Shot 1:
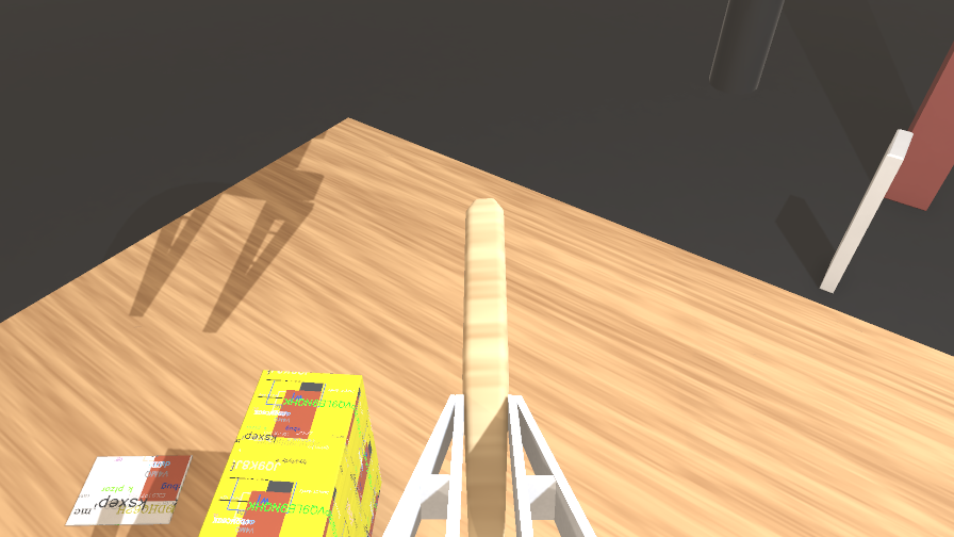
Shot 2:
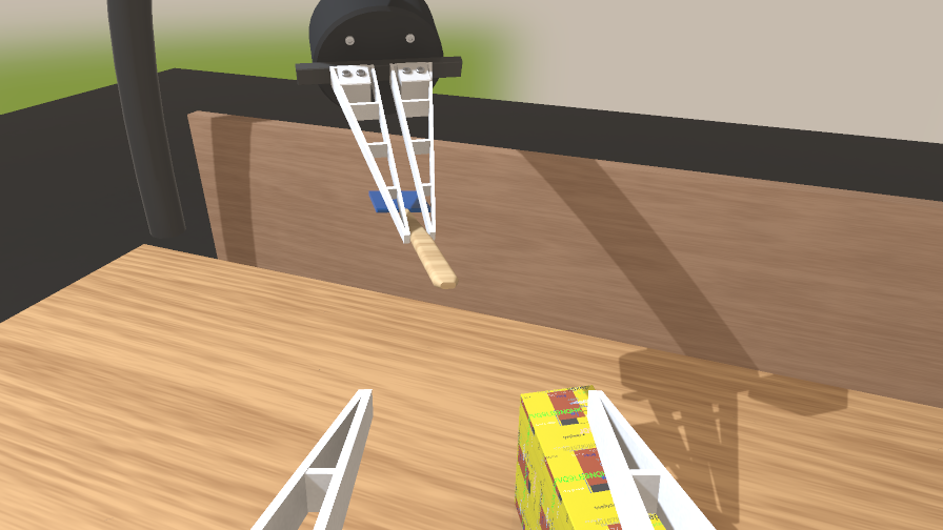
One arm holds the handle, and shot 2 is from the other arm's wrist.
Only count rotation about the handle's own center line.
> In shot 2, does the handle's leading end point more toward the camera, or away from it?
Toward
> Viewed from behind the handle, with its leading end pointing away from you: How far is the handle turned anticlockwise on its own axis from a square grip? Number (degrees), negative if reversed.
5
